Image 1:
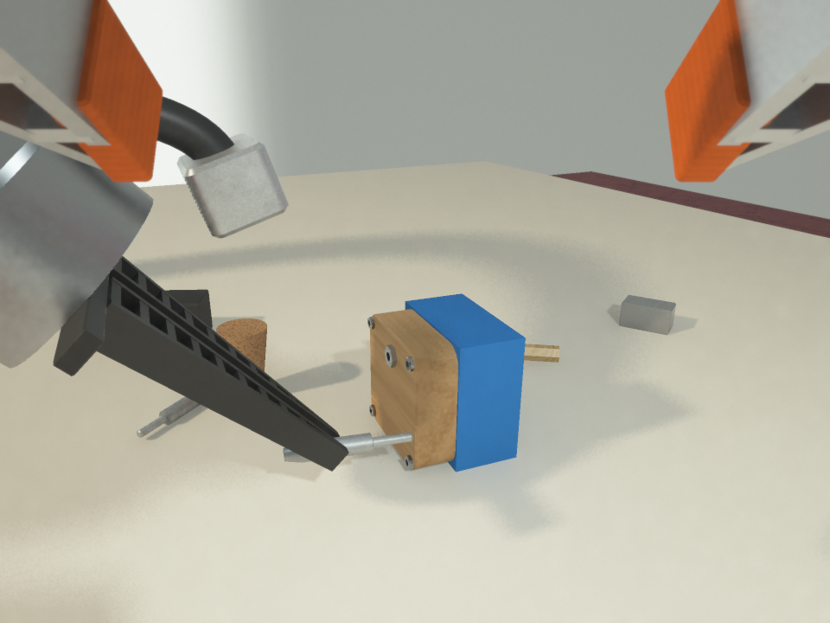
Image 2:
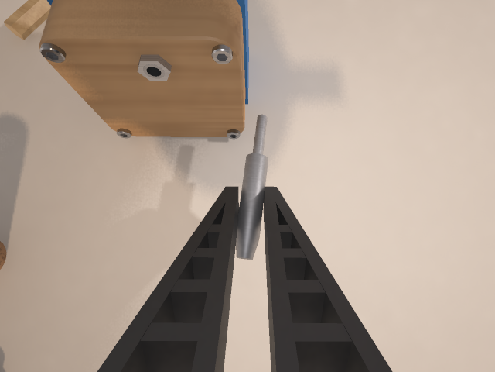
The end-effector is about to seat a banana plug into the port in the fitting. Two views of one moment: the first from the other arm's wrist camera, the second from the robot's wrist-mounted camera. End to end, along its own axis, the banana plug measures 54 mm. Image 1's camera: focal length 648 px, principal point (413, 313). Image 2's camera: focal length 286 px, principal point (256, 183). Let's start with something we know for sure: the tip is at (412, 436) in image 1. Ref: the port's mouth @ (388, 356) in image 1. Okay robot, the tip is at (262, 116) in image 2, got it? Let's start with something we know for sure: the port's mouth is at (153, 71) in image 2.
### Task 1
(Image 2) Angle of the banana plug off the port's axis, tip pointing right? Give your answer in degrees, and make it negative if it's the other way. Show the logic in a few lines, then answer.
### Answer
Tip at (262, 116)
50 mm back along its center line: (246, 245)
If it were straight, that would be at (263, 246)
The difference has a component of 16.4 px left
At about 2.93 px/mm, that's 16.4 / 2.93 = 5.6 mm
Its rear end leans asin(5.6 / 50) = 6° that way, so its tip points right
So: 6

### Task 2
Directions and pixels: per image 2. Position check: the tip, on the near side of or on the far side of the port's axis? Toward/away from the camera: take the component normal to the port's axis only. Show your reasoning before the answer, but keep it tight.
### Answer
Image 2: tip at (262, 116), port at (153, 71)
Image 1: tip at (412, 436), port at (388, 356)
Let g be the gap along the axis, d the offset away from image 2's camera, and s the offset to the right in image 2
s ≈ 38.7 mm
In image 2 it looks 5.8 mm out along the axis: 0.79 g + 0.59 d - 0.14 s = 5.8
In image 1 it looks 35.5 mm across the axis (down is positive): 0.81 d + 0.59 s = 35.5
Solving: g = 2.5 mm, d = 15.6 mm
So: Far side

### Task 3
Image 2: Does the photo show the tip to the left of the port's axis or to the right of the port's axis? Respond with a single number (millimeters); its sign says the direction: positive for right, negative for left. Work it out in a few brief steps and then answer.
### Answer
Tip at (262, 116), port at (153, 71)
Gap along the axis ≈ 2.5 mm
Pushed straight in, it lands at (262, 110)
Its miss has a component of 109.6 px right
Scale that way ≈ 2.83 px/mm
Offset = 109.6 / 2.83 = 38.7 mm
So: 38.7
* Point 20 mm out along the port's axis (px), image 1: (347, 363)
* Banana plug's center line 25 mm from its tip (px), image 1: (354, 444)
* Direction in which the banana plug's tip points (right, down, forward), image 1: [0.96, -0.09, 0.26]
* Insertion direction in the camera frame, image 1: [0.92, -0.13, 0.36]
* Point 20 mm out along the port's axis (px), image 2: (146, 126)
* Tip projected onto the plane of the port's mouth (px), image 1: (417, 435)

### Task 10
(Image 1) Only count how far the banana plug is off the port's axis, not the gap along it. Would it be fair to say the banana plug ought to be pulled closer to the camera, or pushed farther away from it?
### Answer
pushed

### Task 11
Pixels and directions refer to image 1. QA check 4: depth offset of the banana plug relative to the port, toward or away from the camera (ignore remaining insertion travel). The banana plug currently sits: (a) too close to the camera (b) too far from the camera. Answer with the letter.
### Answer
a
